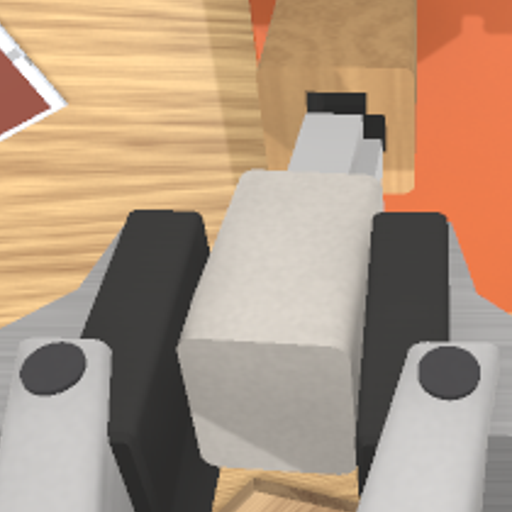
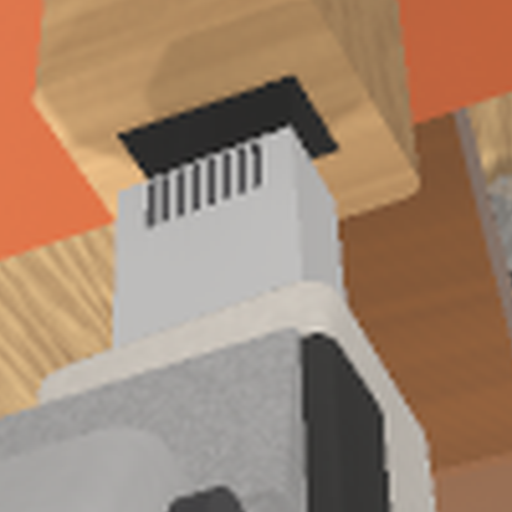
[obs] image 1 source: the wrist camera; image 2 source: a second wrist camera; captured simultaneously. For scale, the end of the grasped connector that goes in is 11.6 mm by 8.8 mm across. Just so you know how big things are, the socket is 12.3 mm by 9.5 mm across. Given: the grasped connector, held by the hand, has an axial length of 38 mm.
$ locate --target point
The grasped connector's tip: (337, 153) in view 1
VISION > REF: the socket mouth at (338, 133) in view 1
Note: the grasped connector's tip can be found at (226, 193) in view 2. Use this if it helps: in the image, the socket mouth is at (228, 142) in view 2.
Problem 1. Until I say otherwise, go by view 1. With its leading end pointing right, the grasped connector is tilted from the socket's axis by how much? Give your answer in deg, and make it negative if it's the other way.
4
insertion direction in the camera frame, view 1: [0.02, -0.63, 0.78]
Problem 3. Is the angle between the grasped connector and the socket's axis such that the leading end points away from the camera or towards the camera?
away
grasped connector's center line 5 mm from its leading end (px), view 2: (228, 259)
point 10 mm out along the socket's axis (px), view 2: (230, 280)
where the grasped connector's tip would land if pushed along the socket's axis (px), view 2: (226, 144)
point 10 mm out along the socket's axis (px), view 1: (331, 185)
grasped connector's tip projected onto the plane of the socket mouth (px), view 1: (339, 135)
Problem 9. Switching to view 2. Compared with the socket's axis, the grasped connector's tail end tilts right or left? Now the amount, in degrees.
right, 1 degree
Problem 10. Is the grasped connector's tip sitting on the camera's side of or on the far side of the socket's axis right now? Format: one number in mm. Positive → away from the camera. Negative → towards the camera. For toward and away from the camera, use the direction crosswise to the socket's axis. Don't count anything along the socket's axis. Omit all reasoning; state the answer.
0.2
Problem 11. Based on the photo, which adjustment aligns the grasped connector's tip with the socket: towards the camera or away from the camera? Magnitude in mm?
towards, 0.2 mm
